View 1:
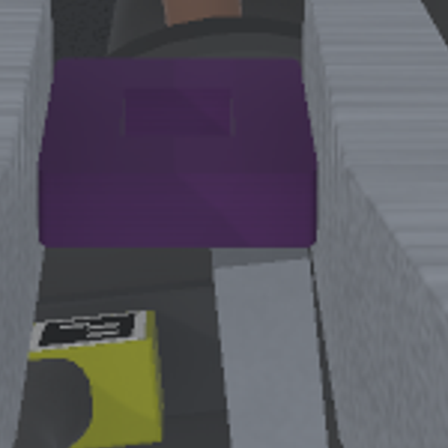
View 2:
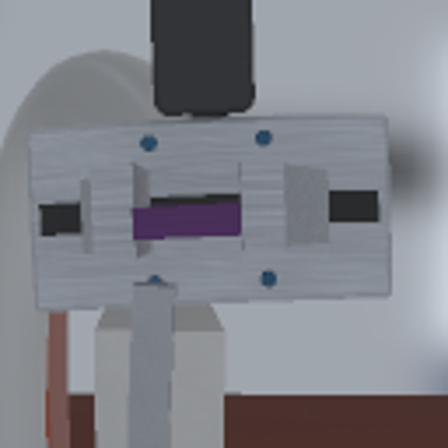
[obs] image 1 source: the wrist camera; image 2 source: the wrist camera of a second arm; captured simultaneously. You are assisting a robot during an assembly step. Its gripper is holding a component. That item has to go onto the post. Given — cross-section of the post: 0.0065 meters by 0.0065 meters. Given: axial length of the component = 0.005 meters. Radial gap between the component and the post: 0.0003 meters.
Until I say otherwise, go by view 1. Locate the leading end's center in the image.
(177,184)
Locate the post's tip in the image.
(257,239)
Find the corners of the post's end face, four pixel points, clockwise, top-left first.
(208,221), (300,211), (309,258), (212,268)
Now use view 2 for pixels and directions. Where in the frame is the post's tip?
(155,284)
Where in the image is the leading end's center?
(190,236)
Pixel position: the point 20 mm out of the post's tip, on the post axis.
(162,155)
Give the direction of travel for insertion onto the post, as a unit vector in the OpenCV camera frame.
[-0.07, 0.97, 0.22]
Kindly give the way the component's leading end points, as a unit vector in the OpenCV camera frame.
[0.03, 0.98, 0.21]
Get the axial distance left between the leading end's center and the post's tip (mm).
7 mm
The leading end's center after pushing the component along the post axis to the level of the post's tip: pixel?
(187,282)
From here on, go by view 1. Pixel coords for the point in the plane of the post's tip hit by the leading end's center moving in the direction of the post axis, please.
(189,291)
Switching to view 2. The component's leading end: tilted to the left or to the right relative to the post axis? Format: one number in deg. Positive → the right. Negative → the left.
6
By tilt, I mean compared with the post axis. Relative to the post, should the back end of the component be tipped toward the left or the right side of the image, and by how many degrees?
Toward the right side, 6 degrees
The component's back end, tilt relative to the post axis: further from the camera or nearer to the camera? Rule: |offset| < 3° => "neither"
neither
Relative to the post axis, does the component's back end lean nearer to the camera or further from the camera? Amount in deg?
further, 1°
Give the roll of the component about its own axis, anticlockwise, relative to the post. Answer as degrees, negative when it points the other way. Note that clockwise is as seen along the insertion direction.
-2
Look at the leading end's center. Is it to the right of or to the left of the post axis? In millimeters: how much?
right, 5 mm
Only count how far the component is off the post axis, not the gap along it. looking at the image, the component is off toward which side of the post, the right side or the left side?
the right side
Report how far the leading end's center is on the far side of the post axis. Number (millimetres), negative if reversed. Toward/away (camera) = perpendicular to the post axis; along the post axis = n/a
6
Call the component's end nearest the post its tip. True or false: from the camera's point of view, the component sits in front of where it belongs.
False
